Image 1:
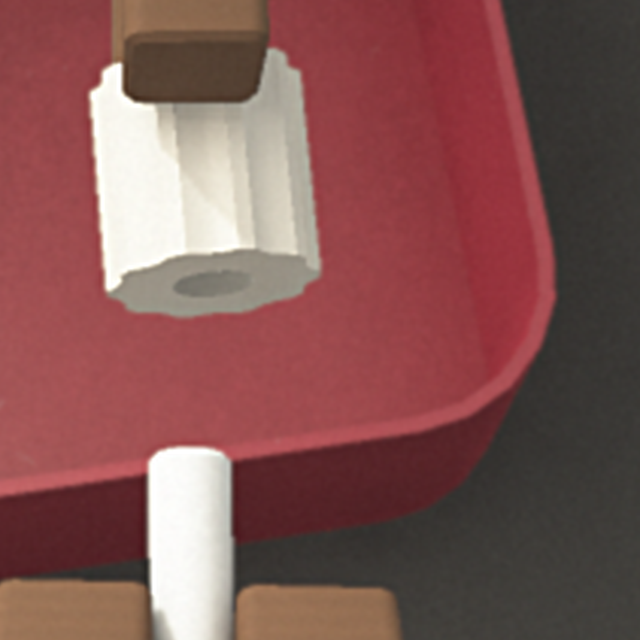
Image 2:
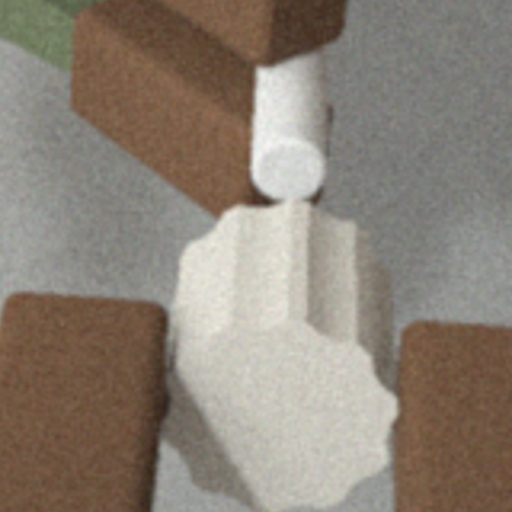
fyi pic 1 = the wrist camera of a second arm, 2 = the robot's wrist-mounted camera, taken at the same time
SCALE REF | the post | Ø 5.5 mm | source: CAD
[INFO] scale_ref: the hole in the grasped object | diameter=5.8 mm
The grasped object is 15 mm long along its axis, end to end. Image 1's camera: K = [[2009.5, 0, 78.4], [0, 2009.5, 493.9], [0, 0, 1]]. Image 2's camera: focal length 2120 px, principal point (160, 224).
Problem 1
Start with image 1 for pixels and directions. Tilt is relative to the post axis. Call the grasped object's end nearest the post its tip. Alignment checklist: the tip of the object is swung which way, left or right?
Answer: right
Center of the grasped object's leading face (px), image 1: (213, 284)
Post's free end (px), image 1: (189, 456)
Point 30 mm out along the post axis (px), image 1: (183, 51)
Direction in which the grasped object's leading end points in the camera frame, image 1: [0.07, 0.97, -0.21]
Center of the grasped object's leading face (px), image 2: (283, 293)
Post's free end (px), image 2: (289, 172)
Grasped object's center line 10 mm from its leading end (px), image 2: (280, 375)
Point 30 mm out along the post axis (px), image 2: (279, 438)
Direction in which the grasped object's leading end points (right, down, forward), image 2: [0.07, -0.50, 0.86]
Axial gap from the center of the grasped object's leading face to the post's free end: 12 mm
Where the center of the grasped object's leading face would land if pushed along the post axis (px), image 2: (287, 193)
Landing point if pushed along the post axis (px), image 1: (216, 456)
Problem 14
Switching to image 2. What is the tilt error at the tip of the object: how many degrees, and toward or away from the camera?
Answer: 4° away from the camera
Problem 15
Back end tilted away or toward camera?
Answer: toward
